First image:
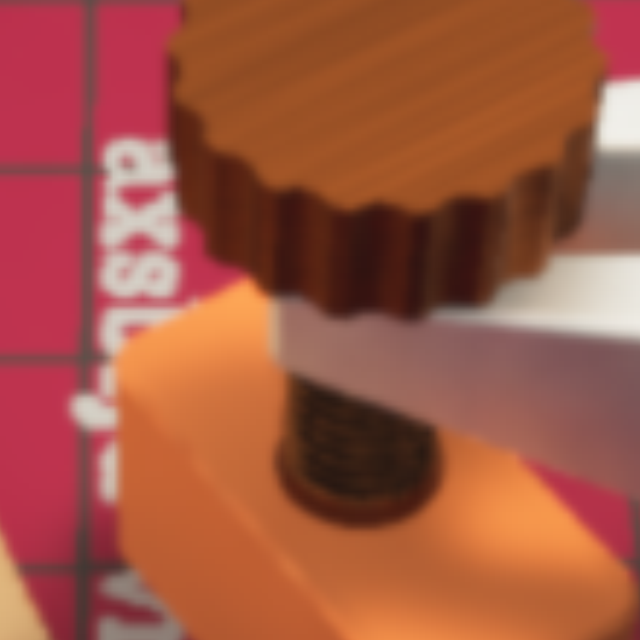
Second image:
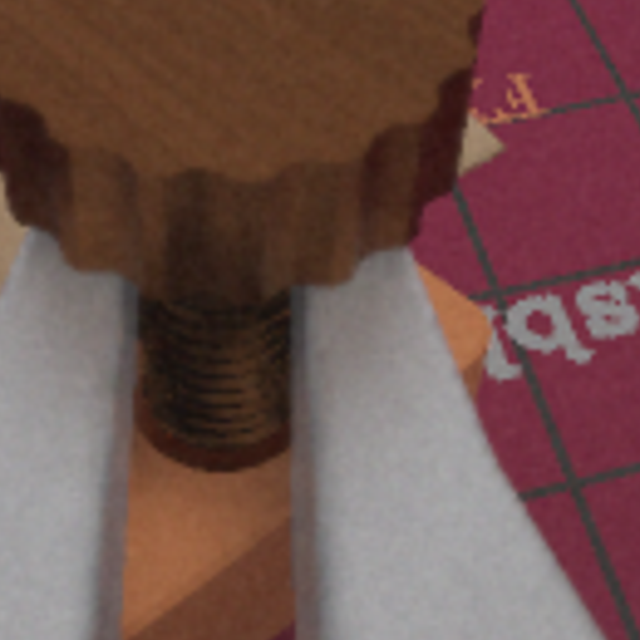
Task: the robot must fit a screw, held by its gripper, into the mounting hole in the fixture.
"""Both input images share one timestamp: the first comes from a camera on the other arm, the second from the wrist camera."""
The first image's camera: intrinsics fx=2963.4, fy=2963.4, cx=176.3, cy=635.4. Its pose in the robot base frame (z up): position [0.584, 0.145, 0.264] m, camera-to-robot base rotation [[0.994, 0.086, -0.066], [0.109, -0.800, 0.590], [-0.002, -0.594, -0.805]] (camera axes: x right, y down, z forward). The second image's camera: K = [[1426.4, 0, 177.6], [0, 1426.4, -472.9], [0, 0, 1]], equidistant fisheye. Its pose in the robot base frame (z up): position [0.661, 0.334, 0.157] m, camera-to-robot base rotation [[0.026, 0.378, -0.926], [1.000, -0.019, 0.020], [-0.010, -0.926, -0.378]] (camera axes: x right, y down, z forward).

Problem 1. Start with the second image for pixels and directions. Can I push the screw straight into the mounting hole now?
Yes. It's lined up and straight, so push it straight in.
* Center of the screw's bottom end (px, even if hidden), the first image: (358, 451)
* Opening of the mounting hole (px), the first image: (359, 462)
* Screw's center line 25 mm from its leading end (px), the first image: (370, 282)
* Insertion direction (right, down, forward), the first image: [0.00, 0.59, 0.80]
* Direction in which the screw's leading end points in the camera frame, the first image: [0.00, 0.59, 0.81]
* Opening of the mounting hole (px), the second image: (221, 399)
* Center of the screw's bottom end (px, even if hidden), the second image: (221, 389)
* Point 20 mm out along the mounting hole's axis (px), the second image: (224, 283)
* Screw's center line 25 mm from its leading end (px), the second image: (223, 236)
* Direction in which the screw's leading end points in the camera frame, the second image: [0.01, 0.93, 0.38]
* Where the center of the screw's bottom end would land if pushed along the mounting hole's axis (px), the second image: (221, 397)
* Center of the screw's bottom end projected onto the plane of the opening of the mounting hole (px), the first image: (357, 461)
